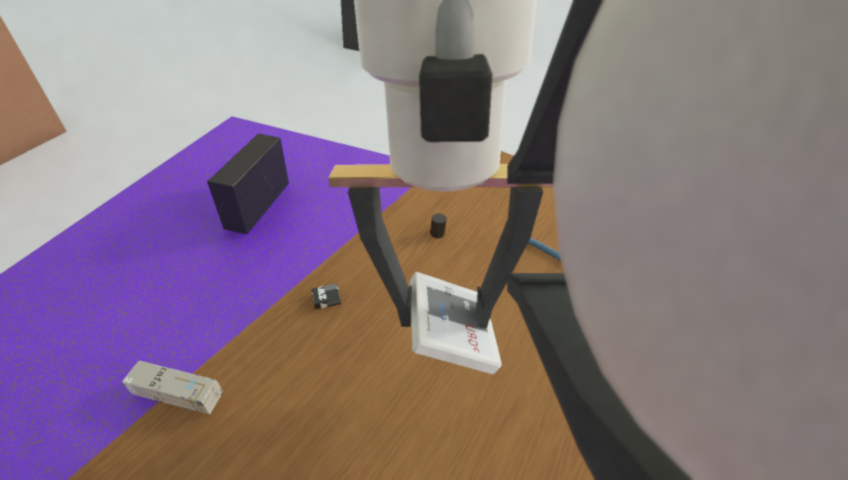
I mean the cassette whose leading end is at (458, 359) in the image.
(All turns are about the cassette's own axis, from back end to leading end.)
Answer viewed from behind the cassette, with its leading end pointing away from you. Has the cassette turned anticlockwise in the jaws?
yes
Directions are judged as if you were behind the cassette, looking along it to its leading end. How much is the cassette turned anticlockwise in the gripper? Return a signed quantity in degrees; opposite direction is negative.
27
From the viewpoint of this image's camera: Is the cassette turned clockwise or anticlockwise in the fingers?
clockwise
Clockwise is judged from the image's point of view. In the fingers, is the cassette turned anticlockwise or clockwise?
clockwise
